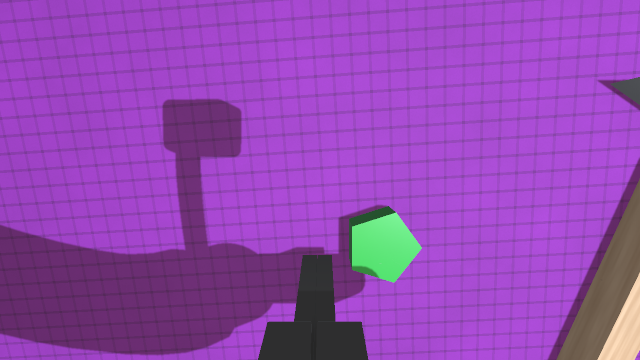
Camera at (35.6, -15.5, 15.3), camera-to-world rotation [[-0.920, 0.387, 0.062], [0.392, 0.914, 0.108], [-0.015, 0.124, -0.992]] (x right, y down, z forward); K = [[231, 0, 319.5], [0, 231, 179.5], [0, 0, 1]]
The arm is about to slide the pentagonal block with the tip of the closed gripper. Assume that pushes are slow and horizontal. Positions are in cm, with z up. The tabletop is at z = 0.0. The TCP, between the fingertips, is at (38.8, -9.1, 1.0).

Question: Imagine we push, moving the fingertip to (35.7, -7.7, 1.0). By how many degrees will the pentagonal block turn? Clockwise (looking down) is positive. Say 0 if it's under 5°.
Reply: -25

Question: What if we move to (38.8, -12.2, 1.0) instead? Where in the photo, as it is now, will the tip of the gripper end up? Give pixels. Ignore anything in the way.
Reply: (298, 220)

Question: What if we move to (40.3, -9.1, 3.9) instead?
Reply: (289, 299)
